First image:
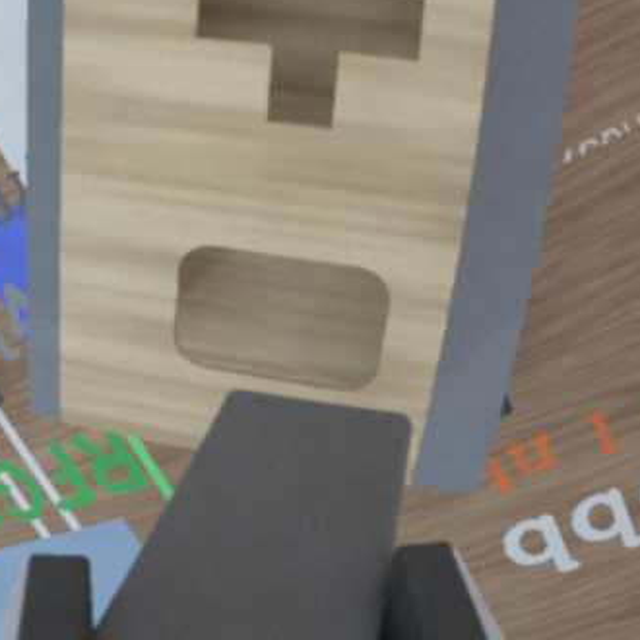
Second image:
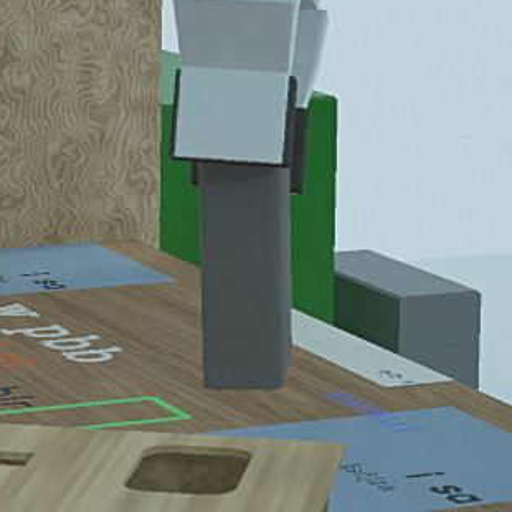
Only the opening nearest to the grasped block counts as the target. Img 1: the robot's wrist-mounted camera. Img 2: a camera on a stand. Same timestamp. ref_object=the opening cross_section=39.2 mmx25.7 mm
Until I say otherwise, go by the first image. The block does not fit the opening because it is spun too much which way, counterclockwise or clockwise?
counterclockwise

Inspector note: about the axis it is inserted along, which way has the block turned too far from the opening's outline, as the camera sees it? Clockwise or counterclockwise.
counterclockwise

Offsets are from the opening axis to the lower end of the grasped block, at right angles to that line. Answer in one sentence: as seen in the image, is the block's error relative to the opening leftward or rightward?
Its error is rightward.

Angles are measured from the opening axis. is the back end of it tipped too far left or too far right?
left

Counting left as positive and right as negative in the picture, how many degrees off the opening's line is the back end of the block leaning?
3°

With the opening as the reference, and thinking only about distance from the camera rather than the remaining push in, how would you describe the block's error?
Further from the camera than the target

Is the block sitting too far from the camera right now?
Yes

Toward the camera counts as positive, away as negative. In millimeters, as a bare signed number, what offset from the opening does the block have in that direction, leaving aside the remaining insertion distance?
-10.4
